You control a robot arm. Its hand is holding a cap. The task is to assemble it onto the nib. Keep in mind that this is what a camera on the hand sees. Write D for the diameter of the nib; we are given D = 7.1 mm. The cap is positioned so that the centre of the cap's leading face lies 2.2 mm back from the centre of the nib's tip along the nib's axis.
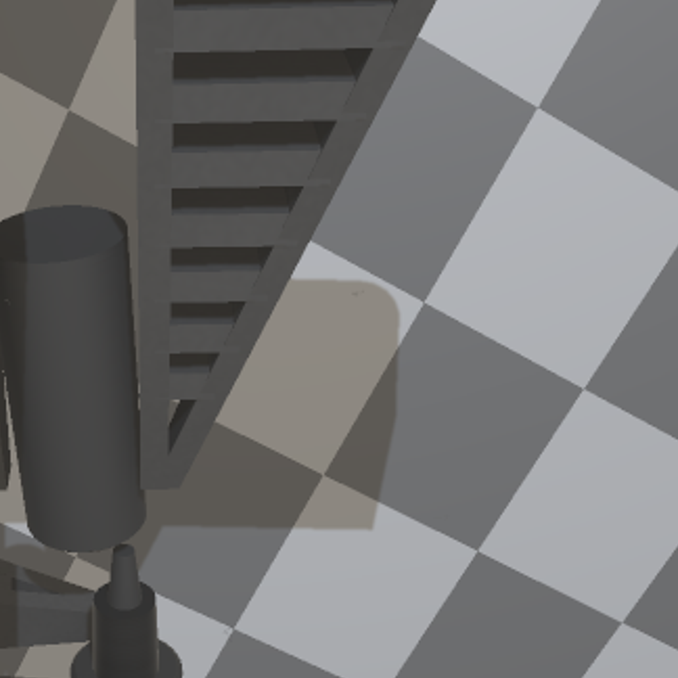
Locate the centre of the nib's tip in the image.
[123, 550]
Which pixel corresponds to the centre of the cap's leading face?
[86, 518]
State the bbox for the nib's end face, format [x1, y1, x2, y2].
[112, 543, 134, 556]
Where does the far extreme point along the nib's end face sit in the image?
[123, 543]
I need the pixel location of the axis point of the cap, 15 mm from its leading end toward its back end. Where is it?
[71, 382]
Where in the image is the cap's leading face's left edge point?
[27, 522]
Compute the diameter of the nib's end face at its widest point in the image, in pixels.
22
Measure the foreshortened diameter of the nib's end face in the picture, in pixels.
13
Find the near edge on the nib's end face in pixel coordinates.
[124, 556]
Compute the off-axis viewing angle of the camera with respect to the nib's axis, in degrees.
52
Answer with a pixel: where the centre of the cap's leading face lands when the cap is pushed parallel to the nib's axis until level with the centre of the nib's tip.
[87, 536]
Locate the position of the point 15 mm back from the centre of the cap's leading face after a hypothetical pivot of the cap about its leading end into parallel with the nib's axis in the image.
[80, 382]
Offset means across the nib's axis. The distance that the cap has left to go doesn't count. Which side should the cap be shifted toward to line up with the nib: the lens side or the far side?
the lens side
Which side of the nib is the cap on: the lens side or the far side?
the far side
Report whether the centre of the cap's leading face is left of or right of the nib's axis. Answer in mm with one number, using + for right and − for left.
-3.5
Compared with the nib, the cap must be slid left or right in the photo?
Right
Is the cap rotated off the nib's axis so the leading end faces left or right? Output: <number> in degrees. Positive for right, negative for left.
3
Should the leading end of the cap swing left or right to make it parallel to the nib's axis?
Left
